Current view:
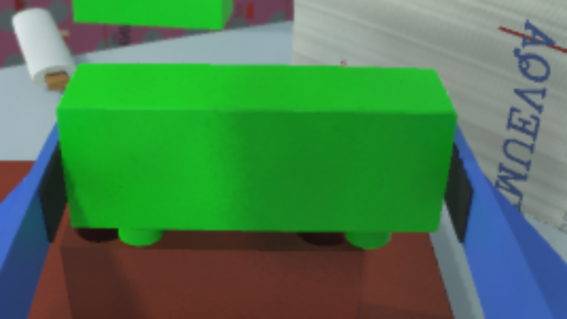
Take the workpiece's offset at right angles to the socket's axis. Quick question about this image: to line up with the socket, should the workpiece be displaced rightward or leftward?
It should be displaced leftward.
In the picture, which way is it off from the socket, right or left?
right
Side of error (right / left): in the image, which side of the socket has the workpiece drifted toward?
Right
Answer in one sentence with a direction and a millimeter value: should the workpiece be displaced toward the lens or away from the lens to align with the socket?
It should be displaced 3.1 mm away from the lens.
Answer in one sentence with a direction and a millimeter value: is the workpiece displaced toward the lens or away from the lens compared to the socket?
It is displaced 3.1 mm toward the lens.
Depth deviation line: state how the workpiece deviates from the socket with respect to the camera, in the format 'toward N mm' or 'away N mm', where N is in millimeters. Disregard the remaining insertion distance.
toward 3.1 mm
